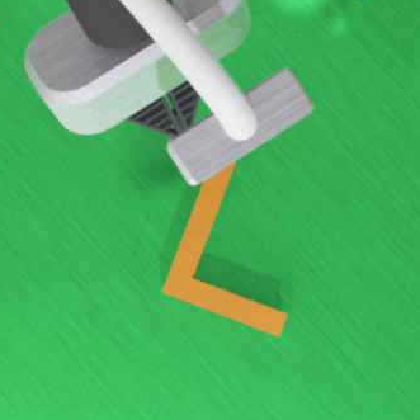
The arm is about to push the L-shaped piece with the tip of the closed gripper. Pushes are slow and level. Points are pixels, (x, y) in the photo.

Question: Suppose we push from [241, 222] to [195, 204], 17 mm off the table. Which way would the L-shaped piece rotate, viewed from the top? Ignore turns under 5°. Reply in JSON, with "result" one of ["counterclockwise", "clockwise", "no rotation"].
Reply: {"result": "counterclockwise"}
